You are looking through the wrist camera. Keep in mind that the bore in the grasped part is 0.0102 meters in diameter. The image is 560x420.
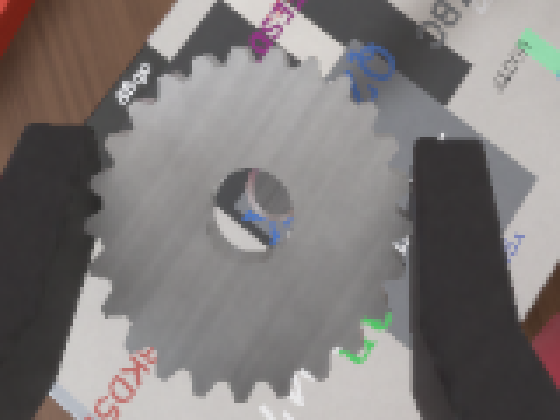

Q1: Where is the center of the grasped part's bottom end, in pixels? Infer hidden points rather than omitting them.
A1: (256, 205)
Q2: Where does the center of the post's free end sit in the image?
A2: (277, 188)
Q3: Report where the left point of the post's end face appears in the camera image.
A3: (253, 188)
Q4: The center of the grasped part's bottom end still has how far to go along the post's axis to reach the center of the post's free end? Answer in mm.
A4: Can't tell exactly from nearly end-on: probably 0 to 12 mm. A side view would help.
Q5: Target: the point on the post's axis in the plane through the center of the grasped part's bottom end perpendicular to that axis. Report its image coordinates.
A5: (272, 197)
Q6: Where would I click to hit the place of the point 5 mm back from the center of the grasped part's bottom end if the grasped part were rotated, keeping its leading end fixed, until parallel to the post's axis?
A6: (252, 211)
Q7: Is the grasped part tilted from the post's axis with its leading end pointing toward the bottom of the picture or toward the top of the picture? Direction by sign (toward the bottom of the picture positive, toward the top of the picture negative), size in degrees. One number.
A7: 0
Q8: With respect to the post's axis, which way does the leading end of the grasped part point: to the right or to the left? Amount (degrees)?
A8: 0 degrees
